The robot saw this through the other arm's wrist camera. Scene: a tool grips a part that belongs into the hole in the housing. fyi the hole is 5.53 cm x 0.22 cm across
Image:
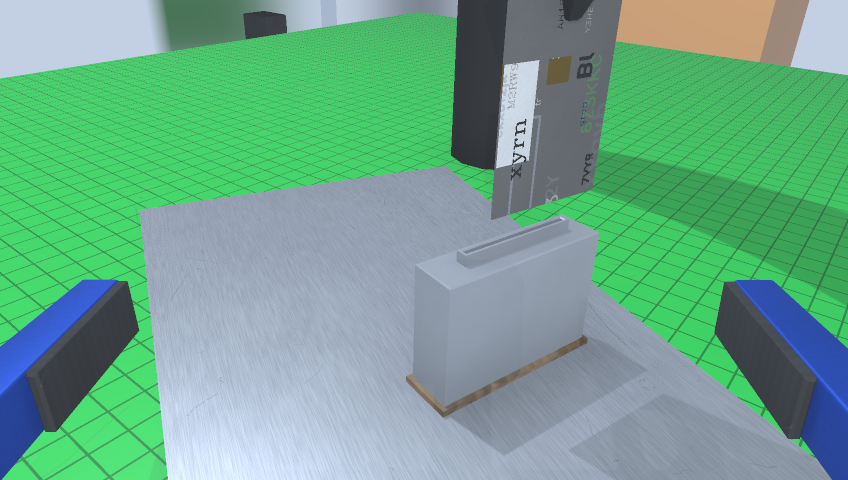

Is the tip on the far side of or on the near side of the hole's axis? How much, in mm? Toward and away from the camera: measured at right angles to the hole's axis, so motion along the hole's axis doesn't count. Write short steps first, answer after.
Tip at [544, 203], hole at [515, 234]
Gap along the axis ≈ 18.1 mm
Pushed straight in, it lands at [539, 244]
Its miss has a component of 7.6 px to the near side
Scale that way ≈ 1.12 px/mm
Offset = 7.6 / 1.12 = 6.8 mm
So: 6.8 mm to the near side

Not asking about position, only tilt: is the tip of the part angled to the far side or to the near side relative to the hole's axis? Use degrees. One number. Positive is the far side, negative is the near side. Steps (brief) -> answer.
If it were straight, the part would be seen about 66° from end-on
It's seen about 66° from end-on
Its rear end leans 66 - 66 = 0°
So: 0
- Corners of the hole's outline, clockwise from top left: [463, 250], [559, 217], [563, 219], [466, 252]
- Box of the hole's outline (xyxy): [463, 217, 563, 252]
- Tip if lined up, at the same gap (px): [520, 194]
